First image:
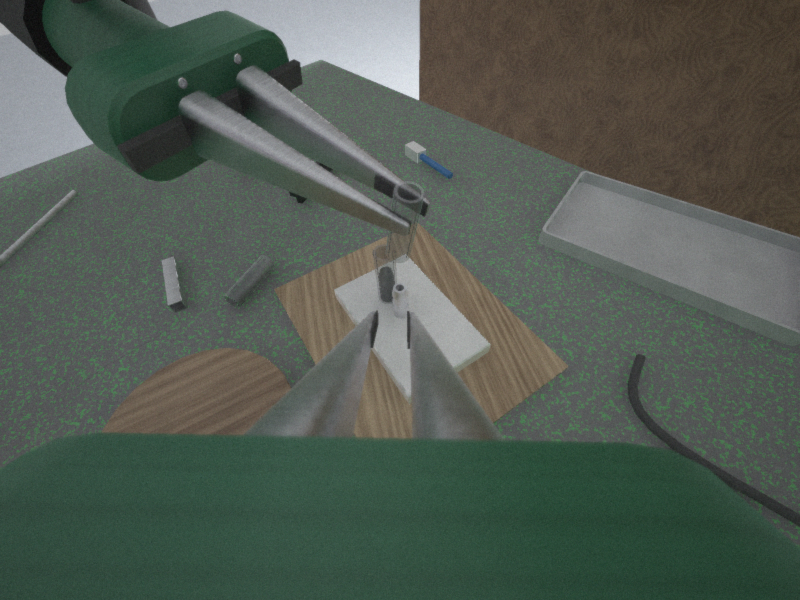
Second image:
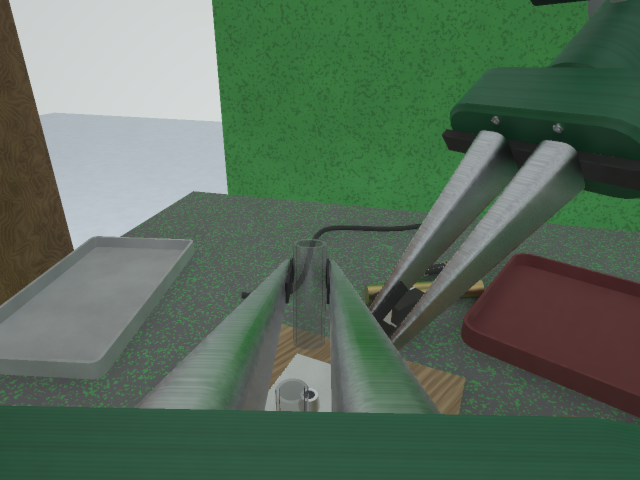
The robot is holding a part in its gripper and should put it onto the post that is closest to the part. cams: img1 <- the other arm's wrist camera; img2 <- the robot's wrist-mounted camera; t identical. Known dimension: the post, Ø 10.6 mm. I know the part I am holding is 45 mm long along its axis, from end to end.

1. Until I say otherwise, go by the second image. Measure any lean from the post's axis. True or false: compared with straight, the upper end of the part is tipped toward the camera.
False
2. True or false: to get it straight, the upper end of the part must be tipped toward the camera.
True
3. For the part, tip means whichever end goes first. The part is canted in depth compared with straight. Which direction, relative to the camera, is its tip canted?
Toward the camera
